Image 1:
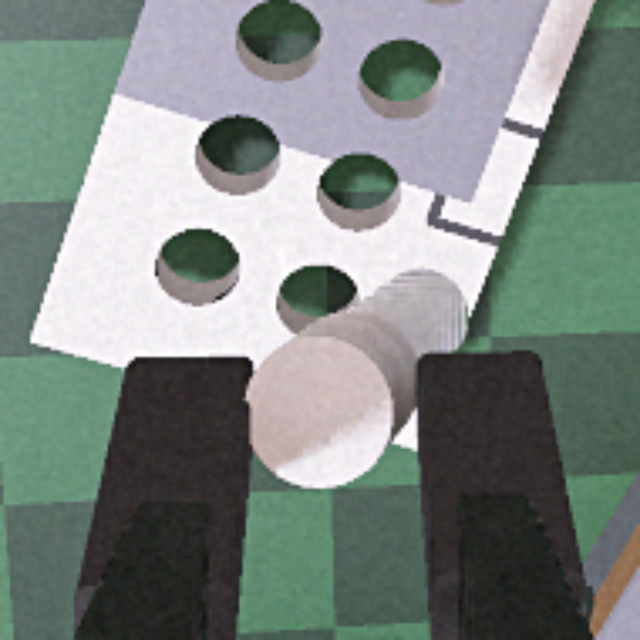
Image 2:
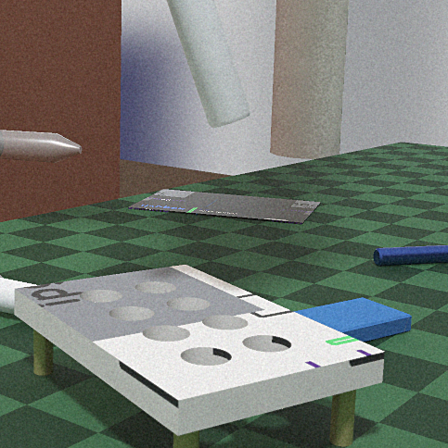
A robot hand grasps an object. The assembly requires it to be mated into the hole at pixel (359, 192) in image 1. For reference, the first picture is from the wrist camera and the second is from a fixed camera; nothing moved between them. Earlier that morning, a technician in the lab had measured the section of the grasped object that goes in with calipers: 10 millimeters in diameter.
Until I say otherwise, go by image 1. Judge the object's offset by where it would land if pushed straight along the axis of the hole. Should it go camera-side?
No.
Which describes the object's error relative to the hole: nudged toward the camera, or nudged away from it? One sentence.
It's nudged toward the camera.
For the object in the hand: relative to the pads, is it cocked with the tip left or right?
Right
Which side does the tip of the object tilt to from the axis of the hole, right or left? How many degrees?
11° right
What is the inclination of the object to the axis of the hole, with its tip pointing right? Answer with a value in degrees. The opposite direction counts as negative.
11
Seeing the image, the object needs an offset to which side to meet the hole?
The left
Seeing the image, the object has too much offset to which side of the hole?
The right
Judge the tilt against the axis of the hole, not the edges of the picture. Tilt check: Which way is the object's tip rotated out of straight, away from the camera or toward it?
The tip is rotated 18° away from the camera.
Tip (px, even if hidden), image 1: x=422, y=315
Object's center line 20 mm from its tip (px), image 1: x=386, y=348
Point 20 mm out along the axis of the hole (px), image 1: x=360, y=258
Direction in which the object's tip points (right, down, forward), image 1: [0.08, 0.02, 1.00]
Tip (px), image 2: x=230, y=121
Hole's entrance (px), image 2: x=225, y=322
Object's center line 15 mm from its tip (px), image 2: x=209, y=58
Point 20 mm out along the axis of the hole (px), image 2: x=228, y=237
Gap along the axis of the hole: 45 mm
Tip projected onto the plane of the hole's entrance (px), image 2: x=223, y=311
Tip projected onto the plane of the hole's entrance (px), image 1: x=409, y=155
